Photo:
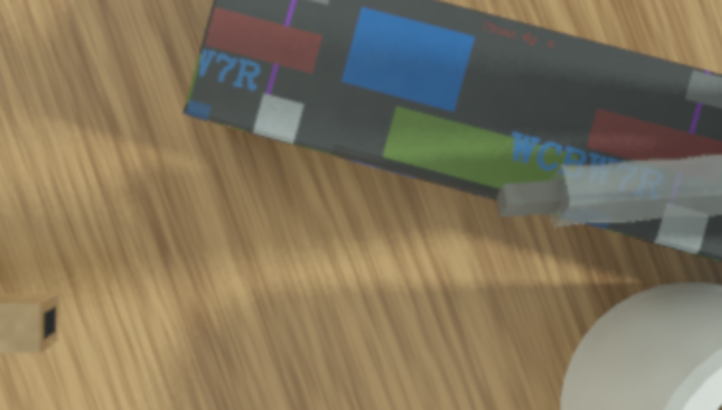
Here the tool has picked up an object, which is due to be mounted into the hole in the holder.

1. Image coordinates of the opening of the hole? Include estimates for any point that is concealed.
[49, 322]
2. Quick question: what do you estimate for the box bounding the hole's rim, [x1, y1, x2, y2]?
[43, 307, 55, 339]
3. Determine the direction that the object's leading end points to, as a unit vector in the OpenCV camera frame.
[-1.00, 0.07, 0.05]
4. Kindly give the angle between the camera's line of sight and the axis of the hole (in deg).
72
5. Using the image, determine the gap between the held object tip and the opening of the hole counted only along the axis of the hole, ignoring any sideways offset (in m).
0.0573
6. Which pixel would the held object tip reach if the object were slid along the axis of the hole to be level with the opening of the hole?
[41, 199]
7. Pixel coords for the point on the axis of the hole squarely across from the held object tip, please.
[495, 327]
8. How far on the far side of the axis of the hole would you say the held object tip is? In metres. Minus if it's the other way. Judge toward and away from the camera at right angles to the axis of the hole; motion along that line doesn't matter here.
-0.0051
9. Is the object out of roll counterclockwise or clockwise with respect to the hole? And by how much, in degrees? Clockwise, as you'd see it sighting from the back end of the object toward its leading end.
25° clockwise
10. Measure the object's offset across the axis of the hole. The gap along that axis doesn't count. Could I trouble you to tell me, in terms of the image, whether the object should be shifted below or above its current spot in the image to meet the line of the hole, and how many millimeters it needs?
Below, 15.7 mm
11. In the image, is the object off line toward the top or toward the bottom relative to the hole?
Toward the top
